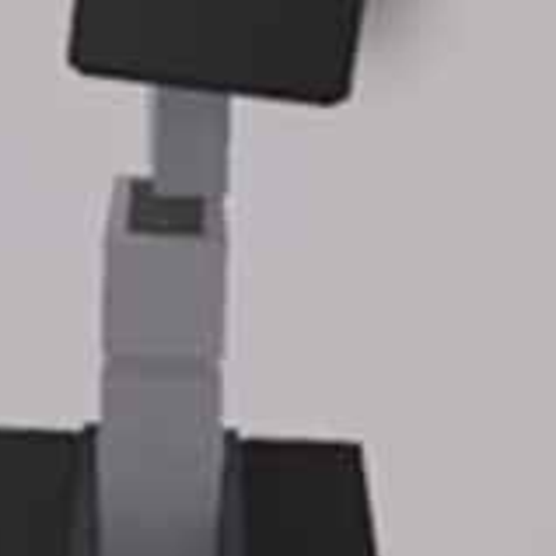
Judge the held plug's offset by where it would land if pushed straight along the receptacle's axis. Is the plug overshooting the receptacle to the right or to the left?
right

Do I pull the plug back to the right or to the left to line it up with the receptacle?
left

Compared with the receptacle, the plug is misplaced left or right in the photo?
Right

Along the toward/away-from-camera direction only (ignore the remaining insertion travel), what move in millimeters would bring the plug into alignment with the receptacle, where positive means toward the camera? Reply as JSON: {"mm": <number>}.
{"mm": 10.0}

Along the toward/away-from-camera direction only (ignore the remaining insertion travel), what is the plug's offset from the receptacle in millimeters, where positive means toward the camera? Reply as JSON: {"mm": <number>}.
{"mm": -10.0}

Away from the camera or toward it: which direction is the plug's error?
Away from the camera.
